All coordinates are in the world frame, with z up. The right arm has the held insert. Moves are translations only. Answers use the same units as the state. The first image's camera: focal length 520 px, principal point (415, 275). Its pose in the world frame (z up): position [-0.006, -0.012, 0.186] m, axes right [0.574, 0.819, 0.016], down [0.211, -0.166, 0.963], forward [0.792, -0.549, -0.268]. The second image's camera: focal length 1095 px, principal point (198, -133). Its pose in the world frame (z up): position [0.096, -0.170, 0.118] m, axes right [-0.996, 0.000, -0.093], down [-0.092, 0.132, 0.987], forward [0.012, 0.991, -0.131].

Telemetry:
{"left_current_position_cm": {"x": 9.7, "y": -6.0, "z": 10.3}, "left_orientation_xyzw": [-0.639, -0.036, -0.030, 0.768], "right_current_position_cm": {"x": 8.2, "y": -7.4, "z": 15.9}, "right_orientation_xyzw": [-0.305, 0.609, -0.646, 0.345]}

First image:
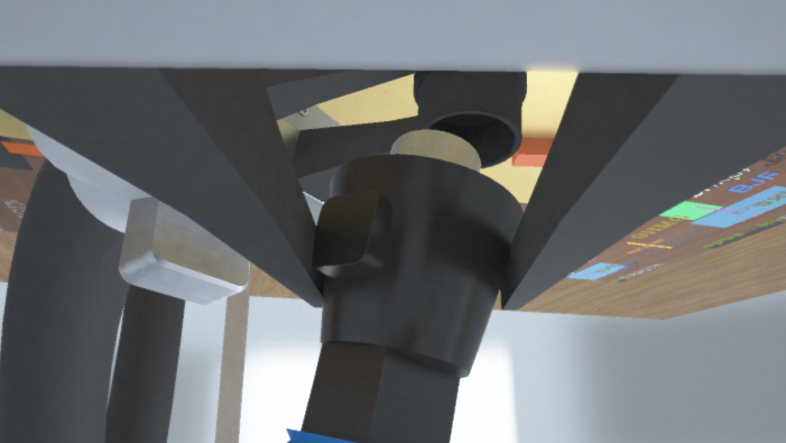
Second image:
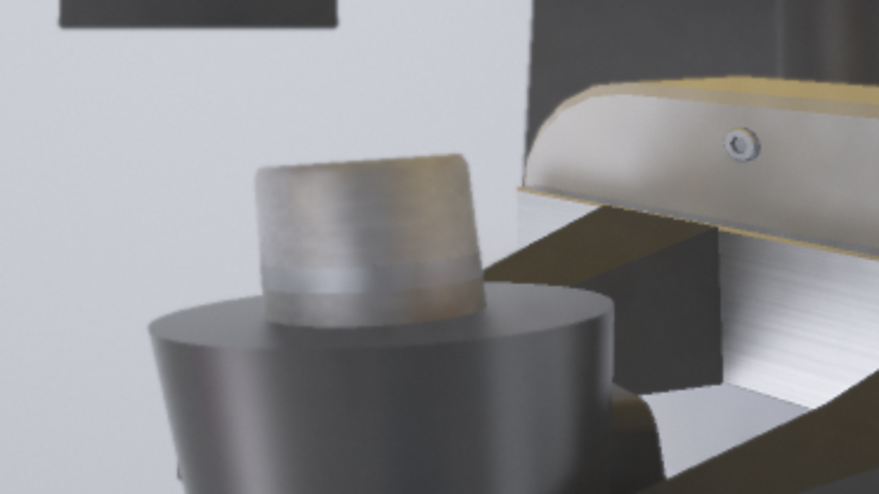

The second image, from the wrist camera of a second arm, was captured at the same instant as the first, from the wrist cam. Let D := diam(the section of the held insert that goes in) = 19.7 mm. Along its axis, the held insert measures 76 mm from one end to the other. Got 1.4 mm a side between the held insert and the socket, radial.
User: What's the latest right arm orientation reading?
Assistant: [-0.305, 0.609, -0.646, 0.345]
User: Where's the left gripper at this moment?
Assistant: {"x": 9.7, "y": -6.0, "z": 10.3}
